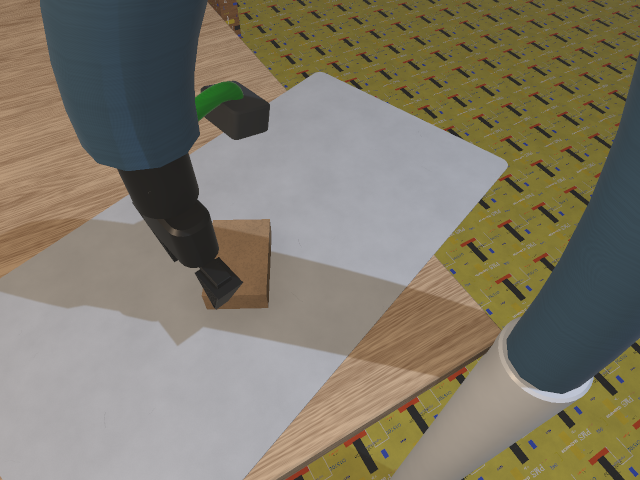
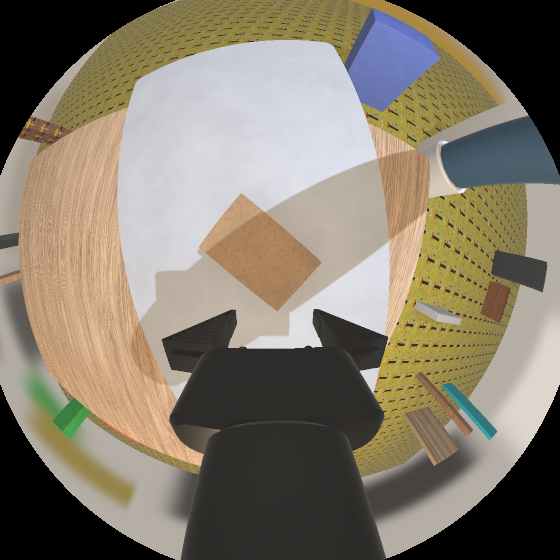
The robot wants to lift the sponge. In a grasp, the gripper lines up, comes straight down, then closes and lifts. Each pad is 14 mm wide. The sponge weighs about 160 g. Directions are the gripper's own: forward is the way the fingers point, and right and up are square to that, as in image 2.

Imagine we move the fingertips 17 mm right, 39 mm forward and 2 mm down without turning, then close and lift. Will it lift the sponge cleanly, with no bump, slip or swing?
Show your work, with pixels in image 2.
Open fingertips: [258, 303] and [320, 302]
Their height above the table: 14 mm
Way in: clear.
The fingers overlap it by 15 mm from their tips.
They meet a corner or a slope.
That's too steep for friction to hold.
Answer: No.
